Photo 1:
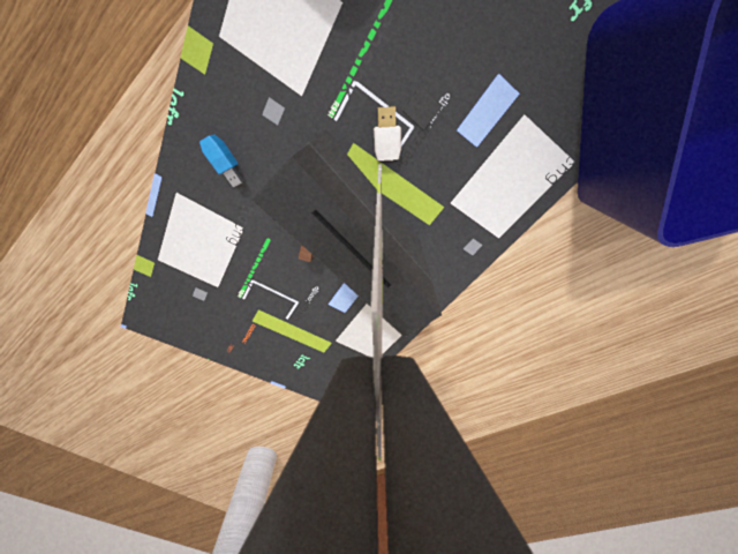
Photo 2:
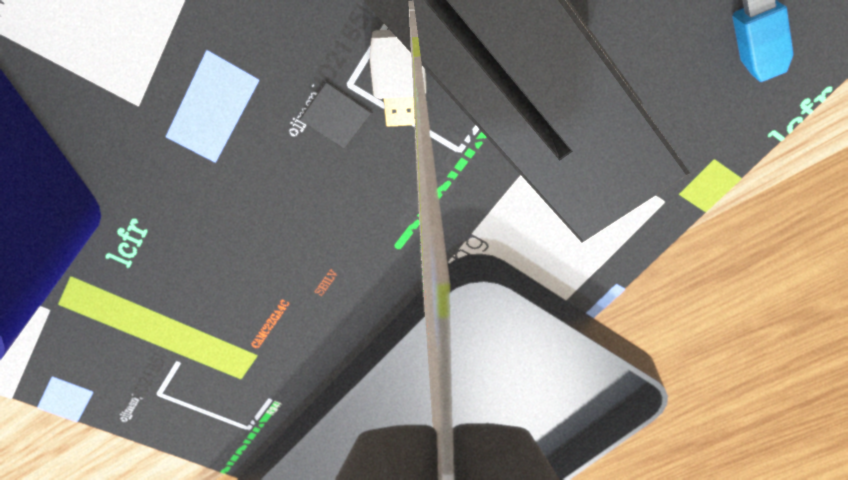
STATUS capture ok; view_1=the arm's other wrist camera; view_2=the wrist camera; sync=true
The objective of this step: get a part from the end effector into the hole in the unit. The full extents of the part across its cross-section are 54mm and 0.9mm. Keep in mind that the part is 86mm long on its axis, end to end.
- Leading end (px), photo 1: (380, 225)
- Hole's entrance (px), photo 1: (354, 252)
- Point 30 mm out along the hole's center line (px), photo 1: (350, 286)
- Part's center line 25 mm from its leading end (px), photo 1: (380, 254)
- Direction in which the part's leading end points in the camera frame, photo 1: [0.04, -0.59, 0.81]
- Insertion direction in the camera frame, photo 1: [0.01, -0.55, 0.84]
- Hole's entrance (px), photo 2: (483, 56)
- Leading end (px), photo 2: (417, 141)
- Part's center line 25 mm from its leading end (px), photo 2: (422, 201)
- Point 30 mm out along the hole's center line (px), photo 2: (499, 123)
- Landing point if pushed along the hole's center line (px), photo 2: (417, 132)
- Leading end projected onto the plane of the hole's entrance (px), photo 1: (380, 222)

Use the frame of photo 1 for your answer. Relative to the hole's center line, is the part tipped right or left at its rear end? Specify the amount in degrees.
2 degrees left

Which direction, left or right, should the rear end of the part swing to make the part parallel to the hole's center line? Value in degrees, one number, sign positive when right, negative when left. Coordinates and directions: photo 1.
2

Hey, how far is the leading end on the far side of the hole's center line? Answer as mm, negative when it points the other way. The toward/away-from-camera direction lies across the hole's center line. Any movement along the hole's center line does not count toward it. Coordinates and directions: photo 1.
-16.3

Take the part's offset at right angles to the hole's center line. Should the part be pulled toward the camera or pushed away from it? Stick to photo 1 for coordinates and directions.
pushed

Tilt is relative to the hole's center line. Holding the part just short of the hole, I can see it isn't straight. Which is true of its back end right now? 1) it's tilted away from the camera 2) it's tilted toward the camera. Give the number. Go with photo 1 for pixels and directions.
1

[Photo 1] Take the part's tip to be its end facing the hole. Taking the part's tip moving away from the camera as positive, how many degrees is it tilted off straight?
-3°

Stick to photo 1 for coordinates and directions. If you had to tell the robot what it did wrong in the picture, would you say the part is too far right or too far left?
I'd say it's too far right.

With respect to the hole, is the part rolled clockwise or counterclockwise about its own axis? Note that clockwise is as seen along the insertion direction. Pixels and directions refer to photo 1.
Clockwise

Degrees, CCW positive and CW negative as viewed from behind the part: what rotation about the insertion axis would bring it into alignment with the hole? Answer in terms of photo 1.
39°
